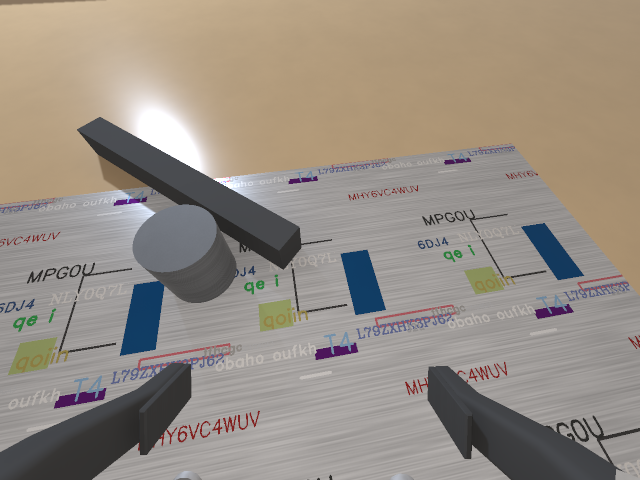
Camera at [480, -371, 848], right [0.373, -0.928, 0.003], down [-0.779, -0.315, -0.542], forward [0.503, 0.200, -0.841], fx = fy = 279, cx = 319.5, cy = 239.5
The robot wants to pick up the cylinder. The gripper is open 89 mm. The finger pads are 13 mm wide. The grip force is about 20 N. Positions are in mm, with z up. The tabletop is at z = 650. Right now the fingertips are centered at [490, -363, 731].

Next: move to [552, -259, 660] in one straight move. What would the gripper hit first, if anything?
The cylinder

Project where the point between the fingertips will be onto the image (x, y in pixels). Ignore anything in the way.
[220, 254]

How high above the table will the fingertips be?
10 mm

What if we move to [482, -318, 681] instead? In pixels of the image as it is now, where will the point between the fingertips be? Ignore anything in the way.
[230, 372]

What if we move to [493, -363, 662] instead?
[315, 389]

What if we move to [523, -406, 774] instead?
[494, 303]

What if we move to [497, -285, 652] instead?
[212, 336]

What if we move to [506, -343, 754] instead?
[271, 302]

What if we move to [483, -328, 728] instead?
[220, 363]
